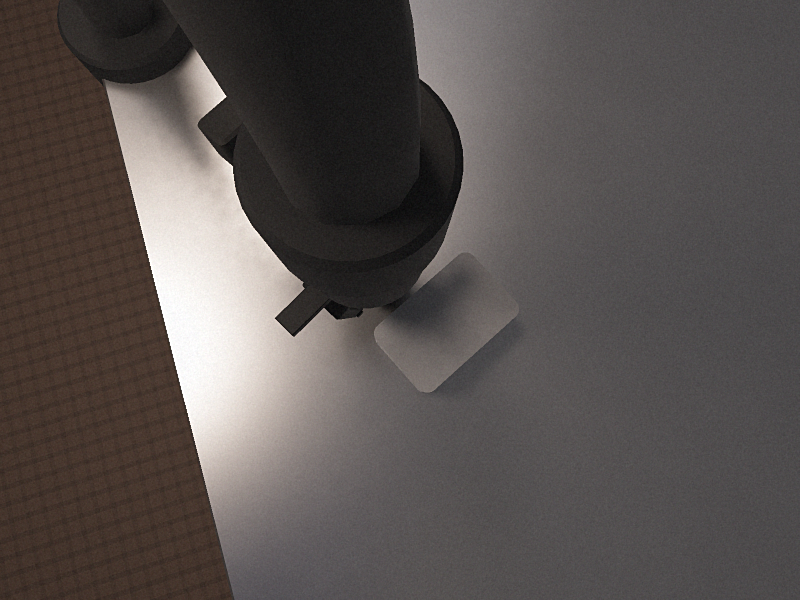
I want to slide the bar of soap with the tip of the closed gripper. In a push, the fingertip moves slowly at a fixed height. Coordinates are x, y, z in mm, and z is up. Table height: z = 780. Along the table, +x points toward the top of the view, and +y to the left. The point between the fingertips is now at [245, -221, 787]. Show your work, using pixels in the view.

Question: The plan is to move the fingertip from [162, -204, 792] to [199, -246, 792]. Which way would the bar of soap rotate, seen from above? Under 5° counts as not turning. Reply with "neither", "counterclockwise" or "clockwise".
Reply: Center of mass: [445, 323]
Path: [342, 414] to [409, 355]
The line of the push goes through the center of mass.
That leaves almost no lever to turn it.
Answer: neither
